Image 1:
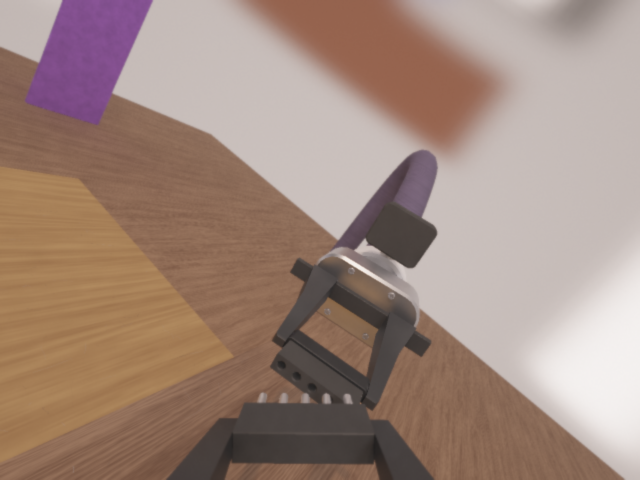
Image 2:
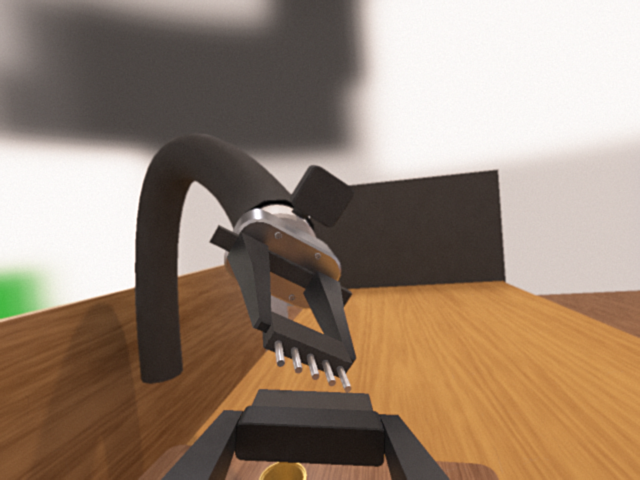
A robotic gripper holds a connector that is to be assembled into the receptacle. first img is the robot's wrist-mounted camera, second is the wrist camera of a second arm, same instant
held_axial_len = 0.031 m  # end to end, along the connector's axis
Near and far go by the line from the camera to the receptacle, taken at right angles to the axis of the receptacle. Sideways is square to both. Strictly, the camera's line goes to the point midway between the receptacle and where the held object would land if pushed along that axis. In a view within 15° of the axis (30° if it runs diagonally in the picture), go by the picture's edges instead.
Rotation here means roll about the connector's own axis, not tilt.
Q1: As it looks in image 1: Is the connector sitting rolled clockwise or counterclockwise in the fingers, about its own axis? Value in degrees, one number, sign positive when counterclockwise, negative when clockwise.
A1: 0
